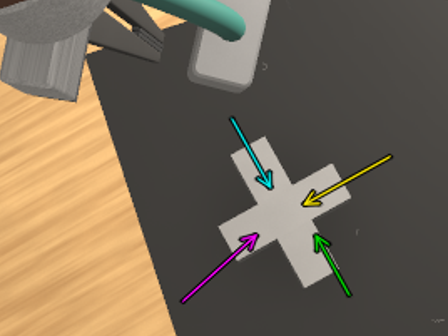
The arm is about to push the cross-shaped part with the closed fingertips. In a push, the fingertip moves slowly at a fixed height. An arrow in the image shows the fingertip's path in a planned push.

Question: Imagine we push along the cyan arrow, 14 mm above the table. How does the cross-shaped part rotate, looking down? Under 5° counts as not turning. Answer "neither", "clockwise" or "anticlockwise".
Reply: neither
